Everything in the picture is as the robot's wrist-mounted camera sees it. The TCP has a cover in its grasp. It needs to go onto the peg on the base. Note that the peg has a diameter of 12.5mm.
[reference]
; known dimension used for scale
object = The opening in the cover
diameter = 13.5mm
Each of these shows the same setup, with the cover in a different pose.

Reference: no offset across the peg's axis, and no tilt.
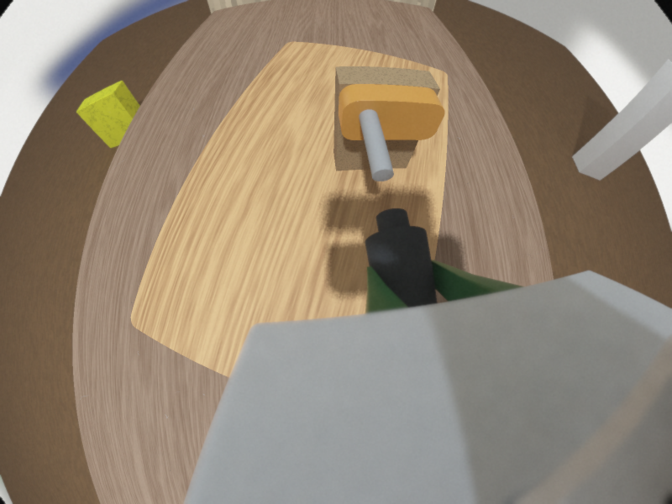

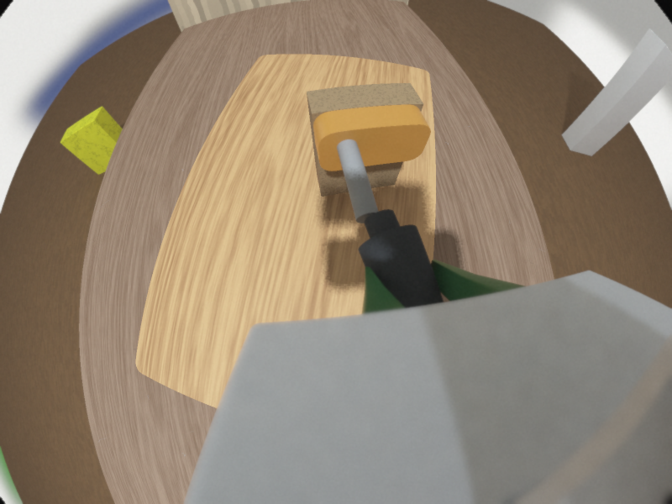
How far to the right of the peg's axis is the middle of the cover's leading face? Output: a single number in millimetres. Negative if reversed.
5.7
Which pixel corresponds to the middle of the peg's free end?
(367, 218)

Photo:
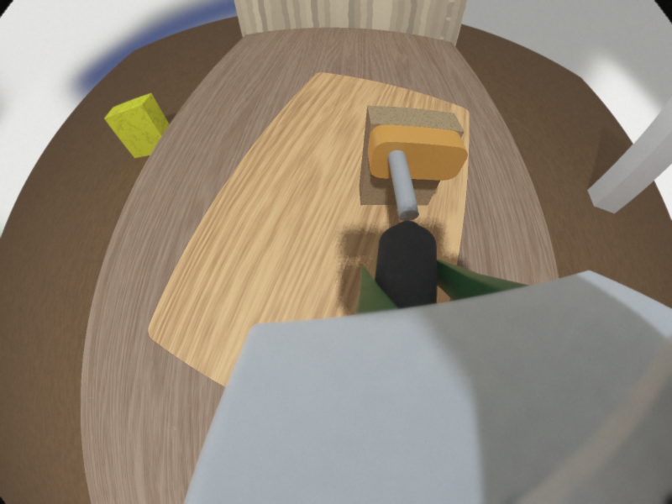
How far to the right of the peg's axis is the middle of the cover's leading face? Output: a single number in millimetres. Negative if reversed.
-2.2
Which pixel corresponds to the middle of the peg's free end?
(408, 215)
